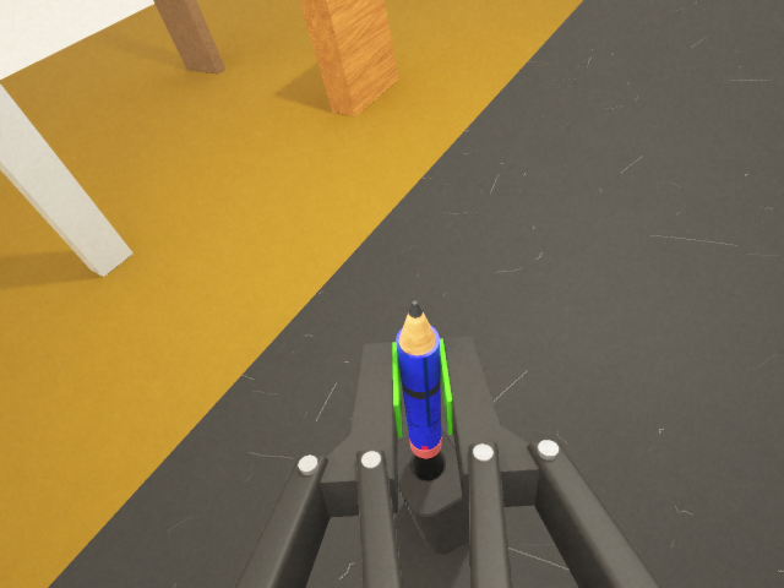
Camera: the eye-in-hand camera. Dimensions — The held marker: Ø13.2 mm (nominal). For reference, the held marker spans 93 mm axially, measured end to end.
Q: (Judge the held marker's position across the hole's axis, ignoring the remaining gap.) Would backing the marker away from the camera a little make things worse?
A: Yes

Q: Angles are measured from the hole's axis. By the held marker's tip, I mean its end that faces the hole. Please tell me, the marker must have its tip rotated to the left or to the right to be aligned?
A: To the right.

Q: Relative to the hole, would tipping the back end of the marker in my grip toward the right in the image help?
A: No

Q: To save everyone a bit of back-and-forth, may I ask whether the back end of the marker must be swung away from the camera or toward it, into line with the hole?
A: Away

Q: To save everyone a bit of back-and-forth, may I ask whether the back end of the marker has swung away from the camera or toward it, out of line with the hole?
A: Toward

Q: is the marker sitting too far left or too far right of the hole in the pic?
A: too far right

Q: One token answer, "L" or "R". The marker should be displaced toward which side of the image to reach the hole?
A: L
